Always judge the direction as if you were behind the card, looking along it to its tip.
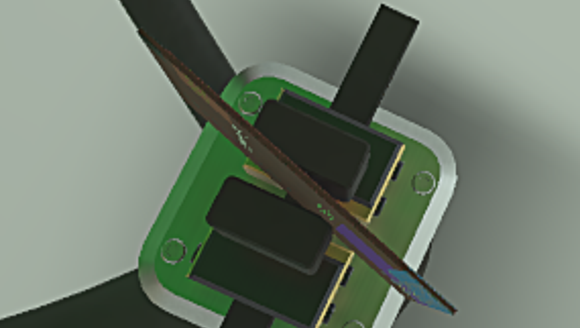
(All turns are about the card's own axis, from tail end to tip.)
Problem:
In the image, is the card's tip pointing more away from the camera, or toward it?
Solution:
Toward

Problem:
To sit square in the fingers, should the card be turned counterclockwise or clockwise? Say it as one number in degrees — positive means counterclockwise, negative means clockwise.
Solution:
-17

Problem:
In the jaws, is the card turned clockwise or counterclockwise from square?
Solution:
Counterclockwise
